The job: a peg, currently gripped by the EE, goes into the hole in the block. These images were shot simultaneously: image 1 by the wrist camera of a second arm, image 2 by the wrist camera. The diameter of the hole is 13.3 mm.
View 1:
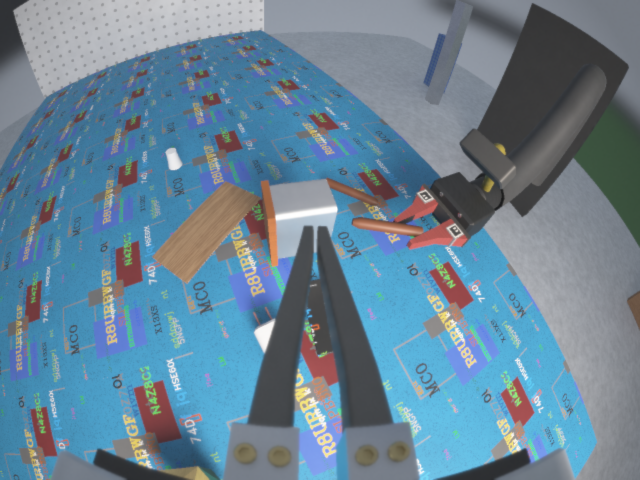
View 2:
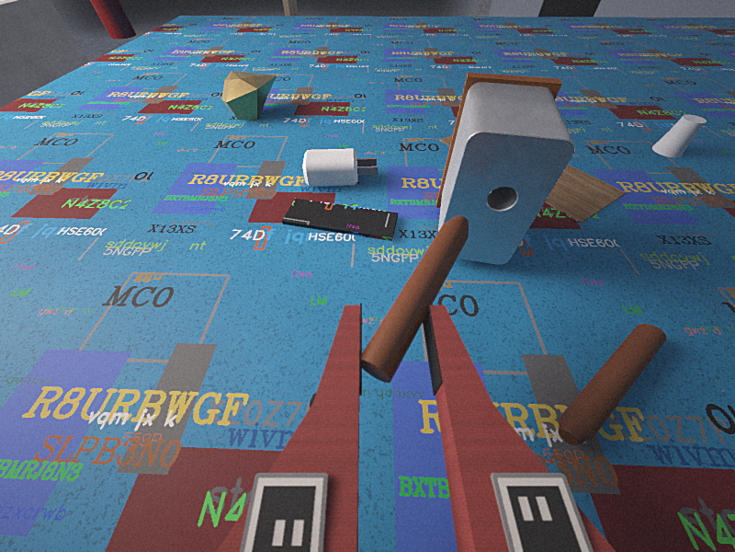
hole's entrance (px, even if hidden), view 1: (326, 210)
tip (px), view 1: (352, 221)
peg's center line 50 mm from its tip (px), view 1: (397, 228)
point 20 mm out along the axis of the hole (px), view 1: (344, 207)
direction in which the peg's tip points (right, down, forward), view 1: [-0.99, -0.13, -0.04]
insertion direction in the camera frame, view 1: [-0.97, 0.16, -0.18]
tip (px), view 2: (460, 222)
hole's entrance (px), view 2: (501, 199)
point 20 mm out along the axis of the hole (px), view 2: (504, 226)
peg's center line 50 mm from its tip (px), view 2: (412, 304)
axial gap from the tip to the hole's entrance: 22.2 mm
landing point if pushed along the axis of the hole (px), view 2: (461, 193)
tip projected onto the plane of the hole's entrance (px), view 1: (332, 224)

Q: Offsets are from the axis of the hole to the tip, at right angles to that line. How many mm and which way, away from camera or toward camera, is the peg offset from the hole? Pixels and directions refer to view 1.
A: 11.9 mm toward the camera.

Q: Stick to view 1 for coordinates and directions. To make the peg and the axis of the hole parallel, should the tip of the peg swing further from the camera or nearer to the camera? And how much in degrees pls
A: nearer, 9°

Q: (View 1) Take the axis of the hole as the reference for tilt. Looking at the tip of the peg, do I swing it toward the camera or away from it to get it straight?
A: Toward

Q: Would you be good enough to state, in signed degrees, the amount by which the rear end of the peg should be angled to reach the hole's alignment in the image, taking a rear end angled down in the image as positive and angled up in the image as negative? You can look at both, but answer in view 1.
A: -16°
